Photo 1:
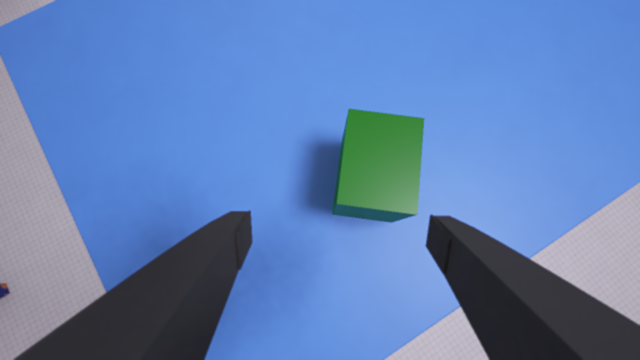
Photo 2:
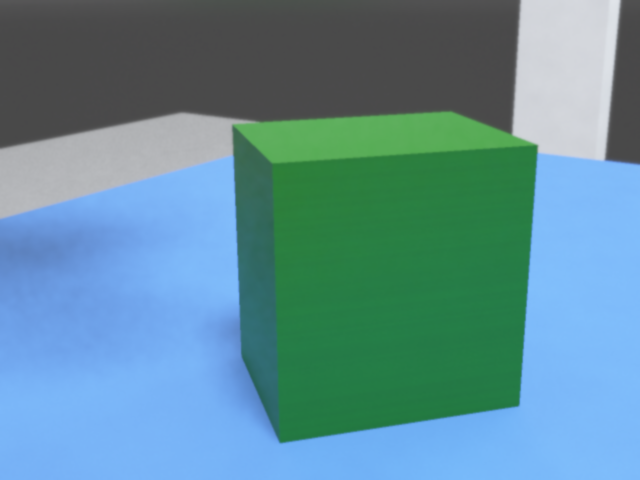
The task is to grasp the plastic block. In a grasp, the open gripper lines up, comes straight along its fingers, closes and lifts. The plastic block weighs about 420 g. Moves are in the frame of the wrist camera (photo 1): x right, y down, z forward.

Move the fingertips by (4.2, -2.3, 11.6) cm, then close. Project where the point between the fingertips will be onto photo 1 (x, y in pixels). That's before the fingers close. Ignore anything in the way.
(378, 181)

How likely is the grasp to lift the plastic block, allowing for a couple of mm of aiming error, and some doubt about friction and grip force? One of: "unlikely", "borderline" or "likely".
likely

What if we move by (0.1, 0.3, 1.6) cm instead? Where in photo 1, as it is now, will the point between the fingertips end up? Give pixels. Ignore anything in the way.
(338, 229)

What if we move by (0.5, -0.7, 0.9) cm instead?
(348, 211)

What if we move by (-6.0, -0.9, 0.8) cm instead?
(223, 208)

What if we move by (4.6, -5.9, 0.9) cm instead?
(426, 113)
